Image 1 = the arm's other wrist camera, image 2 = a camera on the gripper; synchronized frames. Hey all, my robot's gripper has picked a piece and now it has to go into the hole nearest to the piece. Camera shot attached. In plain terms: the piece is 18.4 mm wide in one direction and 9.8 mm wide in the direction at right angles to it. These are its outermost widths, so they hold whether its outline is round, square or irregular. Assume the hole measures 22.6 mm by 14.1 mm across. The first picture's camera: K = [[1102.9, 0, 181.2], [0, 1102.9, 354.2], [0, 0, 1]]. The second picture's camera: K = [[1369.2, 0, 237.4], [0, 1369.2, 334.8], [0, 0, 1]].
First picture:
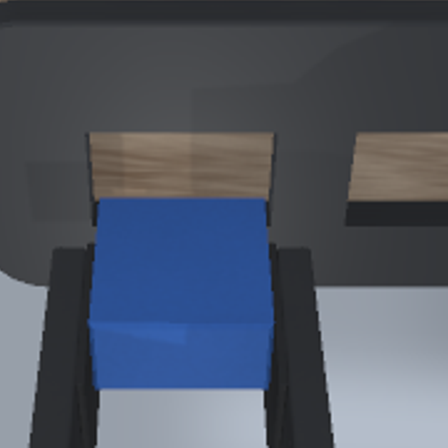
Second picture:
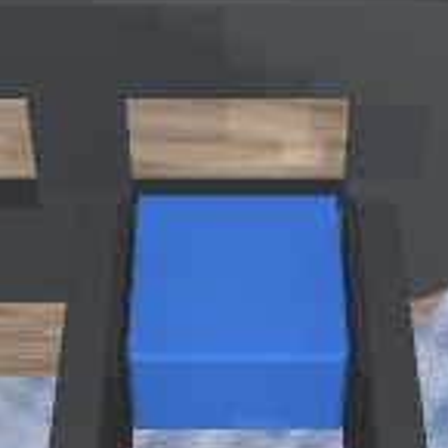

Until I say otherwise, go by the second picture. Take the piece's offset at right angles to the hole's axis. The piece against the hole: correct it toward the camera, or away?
toward the camera
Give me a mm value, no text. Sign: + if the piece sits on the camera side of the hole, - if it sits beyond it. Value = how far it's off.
-1.0
